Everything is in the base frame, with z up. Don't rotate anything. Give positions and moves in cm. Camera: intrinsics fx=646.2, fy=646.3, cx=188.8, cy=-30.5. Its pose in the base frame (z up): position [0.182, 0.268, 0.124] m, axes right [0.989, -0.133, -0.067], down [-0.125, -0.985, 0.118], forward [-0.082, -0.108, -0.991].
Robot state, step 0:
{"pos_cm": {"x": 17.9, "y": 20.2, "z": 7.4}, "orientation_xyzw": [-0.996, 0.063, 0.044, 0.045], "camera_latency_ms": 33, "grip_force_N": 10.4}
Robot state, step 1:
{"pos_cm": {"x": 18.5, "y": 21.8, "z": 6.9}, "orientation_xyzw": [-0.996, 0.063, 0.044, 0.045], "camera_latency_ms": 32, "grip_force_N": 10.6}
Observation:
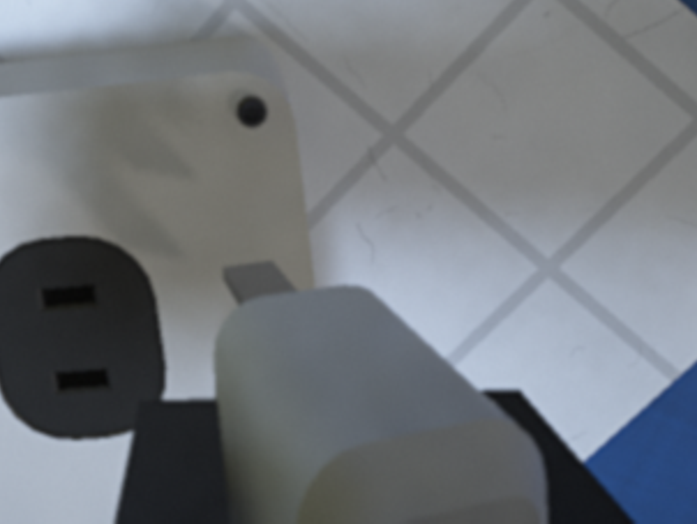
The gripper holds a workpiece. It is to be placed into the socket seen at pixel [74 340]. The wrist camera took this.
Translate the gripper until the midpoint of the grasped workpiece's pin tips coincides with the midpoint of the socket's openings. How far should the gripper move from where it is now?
{"x": -2.5, "y": -0.8, "z": -1.0}
